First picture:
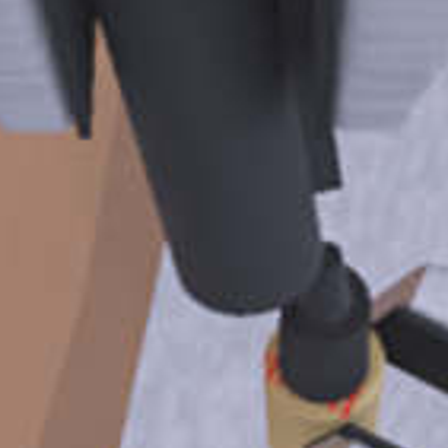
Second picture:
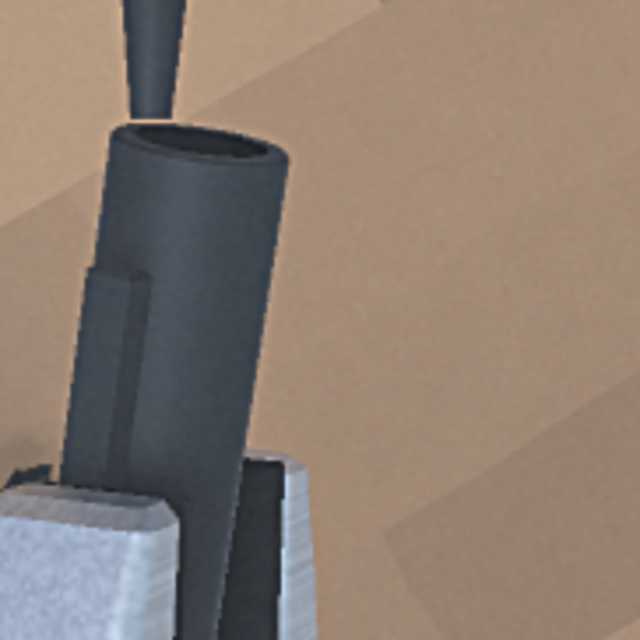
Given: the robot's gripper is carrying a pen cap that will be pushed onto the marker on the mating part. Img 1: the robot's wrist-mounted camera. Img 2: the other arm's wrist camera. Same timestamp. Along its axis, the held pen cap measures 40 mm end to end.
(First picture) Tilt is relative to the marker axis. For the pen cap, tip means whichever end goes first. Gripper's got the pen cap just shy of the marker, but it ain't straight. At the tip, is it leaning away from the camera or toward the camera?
Toward
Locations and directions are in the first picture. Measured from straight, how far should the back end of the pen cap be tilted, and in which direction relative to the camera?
9.9°, toward the camera
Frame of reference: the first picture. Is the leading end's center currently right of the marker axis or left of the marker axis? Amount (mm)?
left, 7 mm
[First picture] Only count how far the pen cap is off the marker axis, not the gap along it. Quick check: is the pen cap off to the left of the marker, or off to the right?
It's off to the left.
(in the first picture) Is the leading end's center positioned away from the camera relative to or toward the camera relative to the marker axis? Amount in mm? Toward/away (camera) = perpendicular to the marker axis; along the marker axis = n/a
toward, 1 mm
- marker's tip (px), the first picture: [326, 255]
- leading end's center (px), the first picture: [249, 256]
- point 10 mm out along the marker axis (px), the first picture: [327, 199]
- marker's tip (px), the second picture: [150, 119]
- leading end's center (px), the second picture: [201, 141]
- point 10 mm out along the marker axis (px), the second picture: [145, 269]
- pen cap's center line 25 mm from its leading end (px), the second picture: [152, 478]
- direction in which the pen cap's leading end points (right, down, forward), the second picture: [0.15, -0.96, -0.23]
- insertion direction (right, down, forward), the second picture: [0.04, -1.00, -0.06]
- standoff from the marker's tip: 1 mm
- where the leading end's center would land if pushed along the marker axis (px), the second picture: [201, 121]
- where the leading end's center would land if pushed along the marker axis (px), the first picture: [249, 263]
